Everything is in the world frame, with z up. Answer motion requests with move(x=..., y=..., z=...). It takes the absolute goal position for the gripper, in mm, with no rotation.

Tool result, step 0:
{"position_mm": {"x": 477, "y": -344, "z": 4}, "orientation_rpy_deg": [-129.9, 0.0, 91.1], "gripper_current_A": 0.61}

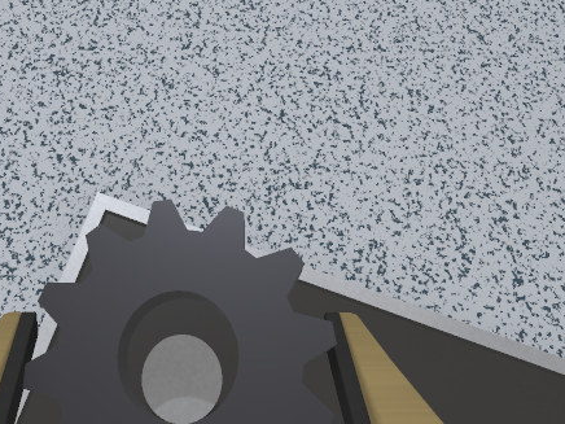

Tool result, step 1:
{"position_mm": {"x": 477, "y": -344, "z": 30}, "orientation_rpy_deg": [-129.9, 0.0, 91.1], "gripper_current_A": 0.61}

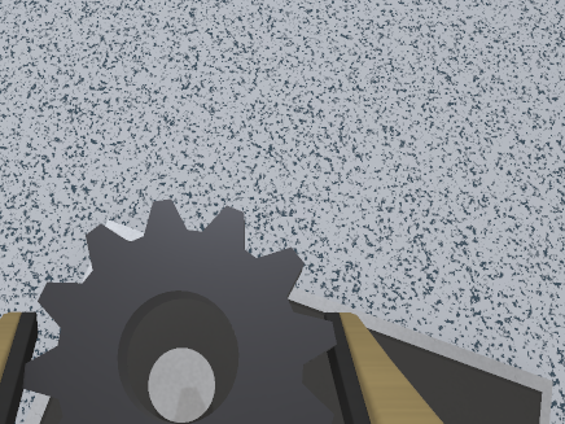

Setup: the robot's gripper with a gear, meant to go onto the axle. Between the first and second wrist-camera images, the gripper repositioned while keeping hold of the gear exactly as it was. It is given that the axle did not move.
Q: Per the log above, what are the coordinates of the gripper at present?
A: {"x": 477, "y": -344, "z": 30}
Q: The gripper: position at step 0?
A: {"x": 477, "y": -344, "z": 4}
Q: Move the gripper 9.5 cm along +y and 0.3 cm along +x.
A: move(x=480, y=-249, z=30)
